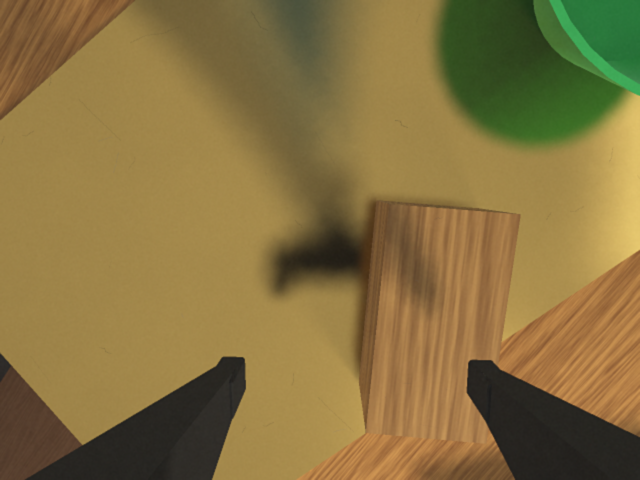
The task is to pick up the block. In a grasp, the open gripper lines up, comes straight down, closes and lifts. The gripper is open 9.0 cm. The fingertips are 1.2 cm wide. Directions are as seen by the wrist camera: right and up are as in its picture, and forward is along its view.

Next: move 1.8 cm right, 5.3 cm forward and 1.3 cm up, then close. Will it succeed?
No.

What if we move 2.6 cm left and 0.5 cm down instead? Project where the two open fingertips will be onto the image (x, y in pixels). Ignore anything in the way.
[183, 387] and [403, 390]

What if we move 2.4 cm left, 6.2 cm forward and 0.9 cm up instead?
[224, 320] and [382, 321]

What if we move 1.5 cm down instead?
[245, 409] and [466, 413]
